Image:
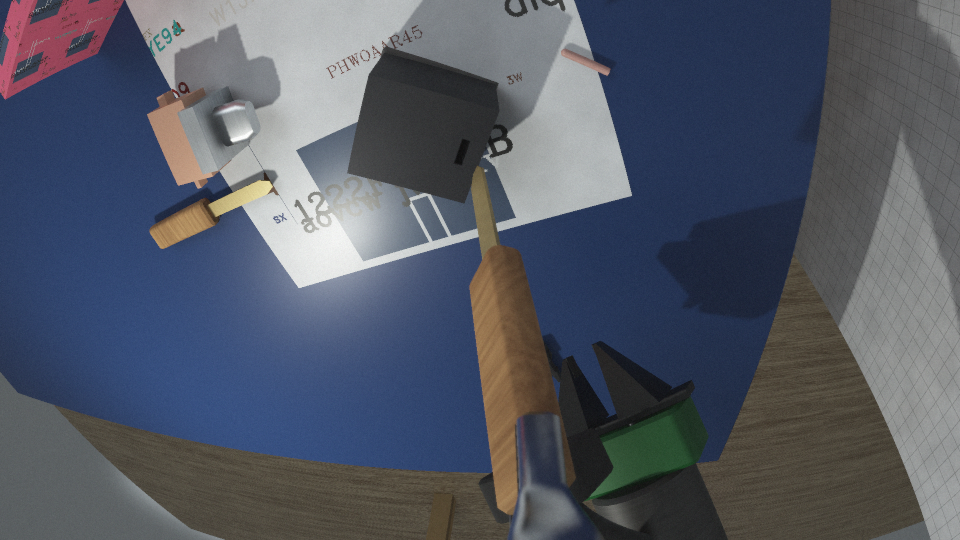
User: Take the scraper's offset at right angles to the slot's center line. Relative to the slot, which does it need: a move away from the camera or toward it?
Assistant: away
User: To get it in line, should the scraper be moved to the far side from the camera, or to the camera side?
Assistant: To the far side from the camera, 4.9 mm.
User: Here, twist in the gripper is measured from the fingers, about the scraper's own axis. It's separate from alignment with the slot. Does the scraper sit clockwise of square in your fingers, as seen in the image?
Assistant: Yes
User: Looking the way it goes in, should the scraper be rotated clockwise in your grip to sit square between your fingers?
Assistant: No
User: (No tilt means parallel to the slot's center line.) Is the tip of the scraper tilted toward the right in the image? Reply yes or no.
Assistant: no
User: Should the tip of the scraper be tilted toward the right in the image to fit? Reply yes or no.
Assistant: yes
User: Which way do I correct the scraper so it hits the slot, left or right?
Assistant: left
